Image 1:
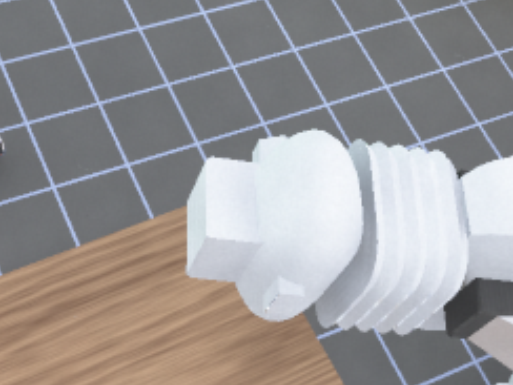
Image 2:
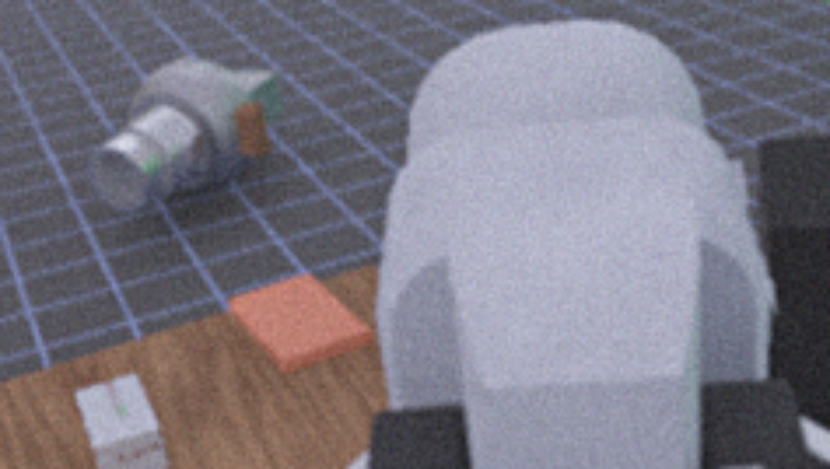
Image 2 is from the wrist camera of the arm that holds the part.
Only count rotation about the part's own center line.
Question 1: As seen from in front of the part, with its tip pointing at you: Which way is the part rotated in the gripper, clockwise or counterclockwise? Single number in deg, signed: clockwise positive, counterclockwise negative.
-1

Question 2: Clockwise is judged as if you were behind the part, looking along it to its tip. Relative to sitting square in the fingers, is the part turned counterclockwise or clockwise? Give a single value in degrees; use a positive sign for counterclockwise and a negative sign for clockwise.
-1
